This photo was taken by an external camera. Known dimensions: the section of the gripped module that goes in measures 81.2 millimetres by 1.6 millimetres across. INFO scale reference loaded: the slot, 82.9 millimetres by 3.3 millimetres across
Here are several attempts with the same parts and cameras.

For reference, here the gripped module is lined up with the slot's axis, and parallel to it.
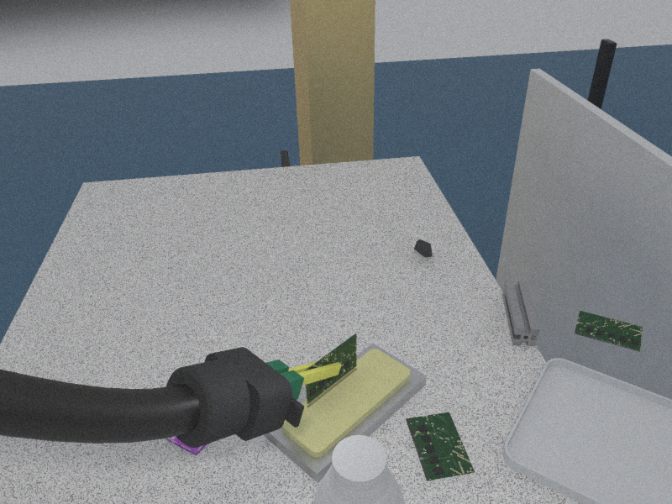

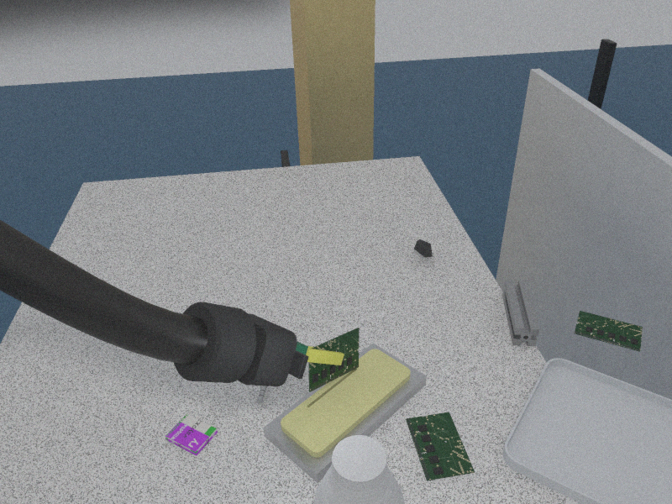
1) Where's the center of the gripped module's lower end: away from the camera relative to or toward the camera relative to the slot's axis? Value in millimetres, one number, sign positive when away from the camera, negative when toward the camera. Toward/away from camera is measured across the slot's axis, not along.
2
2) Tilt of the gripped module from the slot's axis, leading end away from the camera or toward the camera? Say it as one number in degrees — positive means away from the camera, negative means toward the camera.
-17
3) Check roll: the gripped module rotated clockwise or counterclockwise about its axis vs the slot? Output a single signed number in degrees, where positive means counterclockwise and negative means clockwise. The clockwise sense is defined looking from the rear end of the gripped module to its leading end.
0
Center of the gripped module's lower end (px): (334, 379)
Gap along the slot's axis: 12 mm

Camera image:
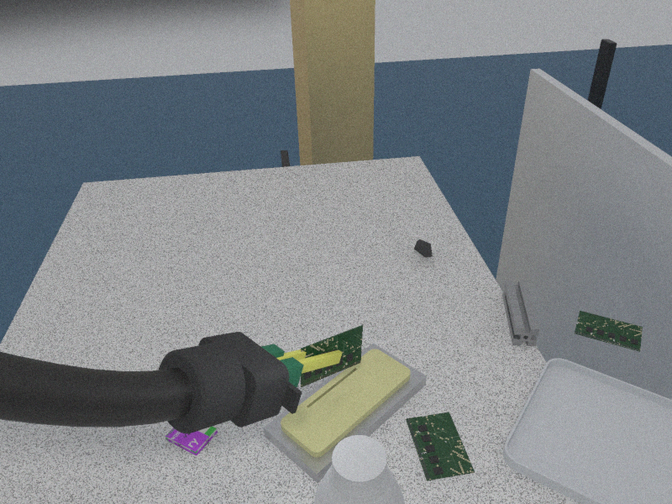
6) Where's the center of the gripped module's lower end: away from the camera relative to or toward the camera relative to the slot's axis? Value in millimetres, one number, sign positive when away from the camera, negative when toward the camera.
-11
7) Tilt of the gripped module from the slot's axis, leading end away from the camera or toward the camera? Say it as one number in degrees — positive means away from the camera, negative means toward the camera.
-7
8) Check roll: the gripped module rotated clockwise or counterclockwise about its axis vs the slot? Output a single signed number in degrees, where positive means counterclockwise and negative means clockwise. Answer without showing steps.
-12
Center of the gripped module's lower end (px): (331, 374)
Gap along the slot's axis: 32 mm

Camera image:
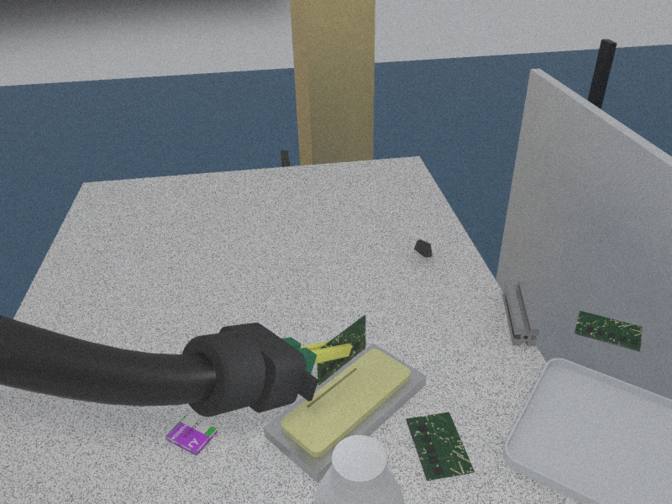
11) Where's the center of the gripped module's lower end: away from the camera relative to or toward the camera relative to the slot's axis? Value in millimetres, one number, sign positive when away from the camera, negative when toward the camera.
12
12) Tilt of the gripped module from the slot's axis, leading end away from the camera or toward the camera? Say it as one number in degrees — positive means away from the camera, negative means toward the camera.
0
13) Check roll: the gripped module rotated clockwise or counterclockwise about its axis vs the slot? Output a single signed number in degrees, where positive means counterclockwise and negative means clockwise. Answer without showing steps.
1
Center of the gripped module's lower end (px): (342, 365)
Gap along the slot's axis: 22 mm

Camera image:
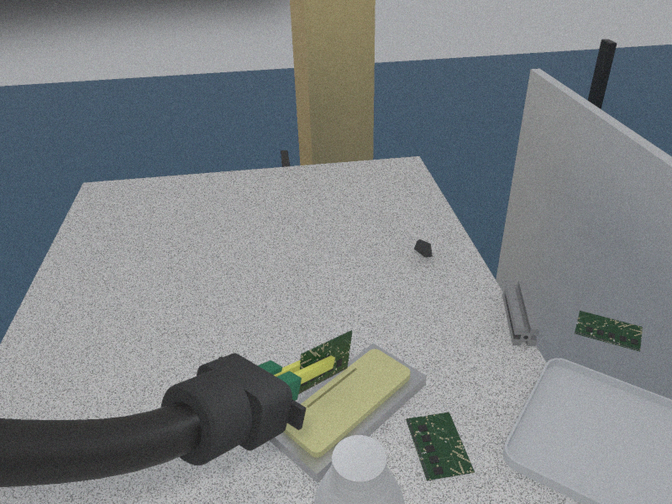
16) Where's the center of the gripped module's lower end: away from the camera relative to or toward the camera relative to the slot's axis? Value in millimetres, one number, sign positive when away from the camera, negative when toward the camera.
-10
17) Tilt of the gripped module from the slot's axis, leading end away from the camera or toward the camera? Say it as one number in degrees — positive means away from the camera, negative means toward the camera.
-11
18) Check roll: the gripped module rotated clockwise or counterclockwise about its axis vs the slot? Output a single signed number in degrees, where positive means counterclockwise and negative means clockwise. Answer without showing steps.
0
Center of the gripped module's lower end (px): (323, 380)
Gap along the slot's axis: 22 mm

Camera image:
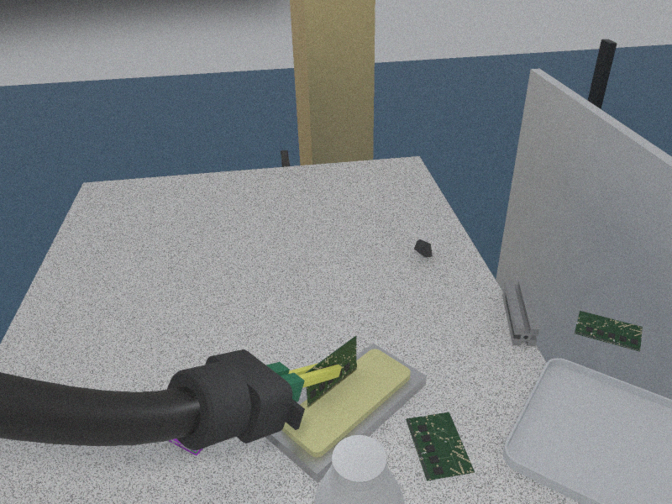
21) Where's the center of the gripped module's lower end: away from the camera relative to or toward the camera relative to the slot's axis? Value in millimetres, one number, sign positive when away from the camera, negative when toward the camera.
0
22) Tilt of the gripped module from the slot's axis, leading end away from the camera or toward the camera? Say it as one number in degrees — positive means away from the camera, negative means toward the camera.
0
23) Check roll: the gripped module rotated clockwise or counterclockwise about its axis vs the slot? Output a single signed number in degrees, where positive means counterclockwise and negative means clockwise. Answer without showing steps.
0
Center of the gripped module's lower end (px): (333, 386)
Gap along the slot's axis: 1 mm
